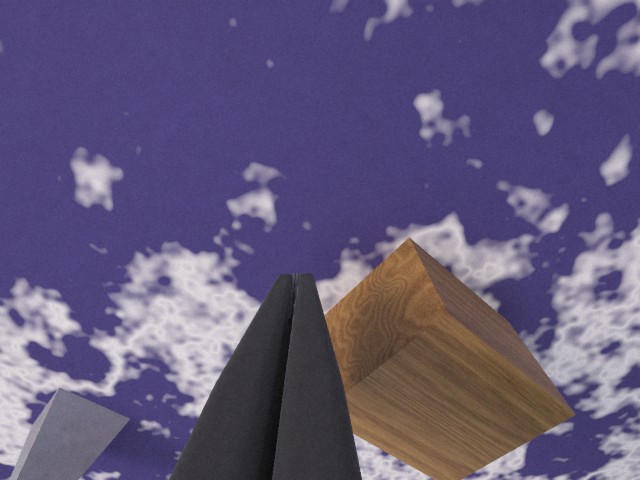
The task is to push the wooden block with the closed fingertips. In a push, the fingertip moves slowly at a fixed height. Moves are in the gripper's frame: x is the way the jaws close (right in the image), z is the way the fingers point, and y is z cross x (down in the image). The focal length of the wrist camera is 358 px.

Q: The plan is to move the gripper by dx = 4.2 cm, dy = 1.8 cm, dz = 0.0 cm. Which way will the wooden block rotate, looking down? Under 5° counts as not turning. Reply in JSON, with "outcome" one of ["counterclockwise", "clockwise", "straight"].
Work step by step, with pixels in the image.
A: The push goes from (297, 299) to (443, 343).
In the image, it goes mostly right.
The center of mass is at (428, 361). Projected to the push's height, it's at (437, 386).
The push's line passes above the center of mass.
Pushing right, above the center of mass, turns it clockwise.
Answer: {"outcome": "clockwise"}

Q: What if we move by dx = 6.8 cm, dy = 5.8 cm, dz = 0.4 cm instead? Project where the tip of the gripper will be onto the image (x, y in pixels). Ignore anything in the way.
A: (501, 417)
